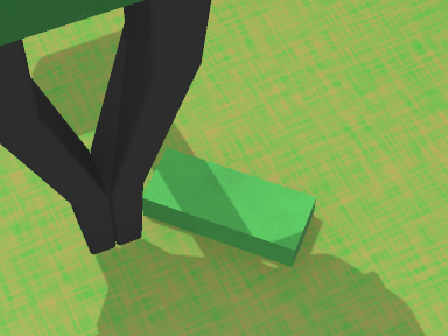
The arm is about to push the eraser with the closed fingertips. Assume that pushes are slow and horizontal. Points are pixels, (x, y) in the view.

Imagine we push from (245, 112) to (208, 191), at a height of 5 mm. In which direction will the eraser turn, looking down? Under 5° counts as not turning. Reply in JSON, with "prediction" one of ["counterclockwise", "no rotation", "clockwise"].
{"prediction": "counterclockwise"}
